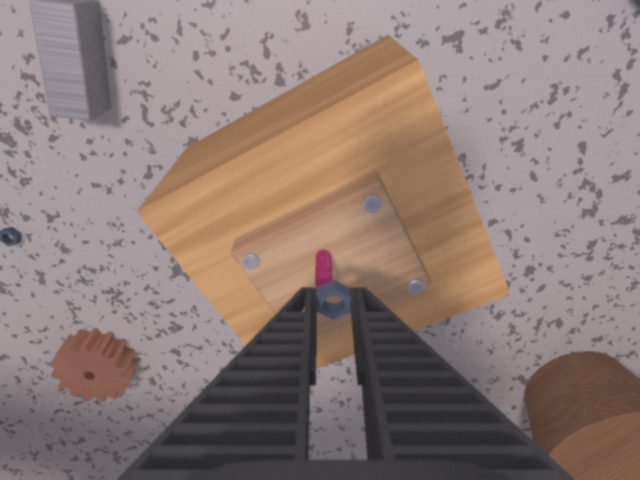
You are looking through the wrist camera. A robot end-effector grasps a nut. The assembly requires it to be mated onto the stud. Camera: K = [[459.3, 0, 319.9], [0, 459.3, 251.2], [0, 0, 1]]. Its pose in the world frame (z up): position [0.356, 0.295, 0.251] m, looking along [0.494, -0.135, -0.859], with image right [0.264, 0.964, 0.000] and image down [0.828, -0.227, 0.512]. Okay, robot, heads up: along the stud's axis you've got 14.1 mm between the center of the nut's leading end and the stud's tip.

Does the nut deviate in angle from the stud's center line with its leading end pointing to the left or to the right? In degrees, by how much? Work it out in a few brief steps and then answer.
Leading end at [333, 294]
10 mm back along its center line: [334, 315]
If it were straight, that would be at [334, 315]
The difference has a component of 0.0 px to the left
At about 3.55 px/mm, that's 0.0 / 3.55 = 0.0 mm
Its tail end leans asin(0.0 / 10) = 0° that way
Final answer: 0 degrees
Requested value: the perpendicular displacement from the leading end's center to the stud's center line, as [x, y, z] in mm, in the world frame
[4.9, -4.3, 0.0]
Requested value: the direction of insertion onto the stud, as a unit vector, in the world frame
[0.00, 0.00, -1.00]
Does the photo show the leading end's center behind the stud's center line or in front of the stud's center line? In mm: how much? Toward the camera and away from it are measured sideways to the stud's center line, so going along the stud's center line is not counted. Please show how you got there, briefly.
Leading end at [333, 294], stud at [323, 283]
Gap along the axis ≈ 14.1 mm
Pushed straight on, it lands at [332, 268]
Its miss has a component of 14.6 px toward the viewer
Scale that way ≈ 2.52 px/mm
Offset = 14.6 / 2.52 = 5.8 mm
Final answer: 5.8 mm in front
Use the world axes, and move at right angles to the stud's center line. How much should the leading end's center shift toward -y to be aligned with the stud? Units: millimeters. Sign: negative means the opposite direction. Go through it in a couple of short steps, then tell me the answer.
Move to the right ≈ -3.0 mm, along [0.24, 0.97, 0.00]
Move away from the viewer ≈ 5.8 mm, along [0.97, -0.24, 0.00]
y: -3.0 × 0.97 + 5.8 × -0.24 = -4.3 mm
Final answer: +4.3
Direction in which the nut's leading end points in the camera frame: [0.00, -0.51, 0.86]
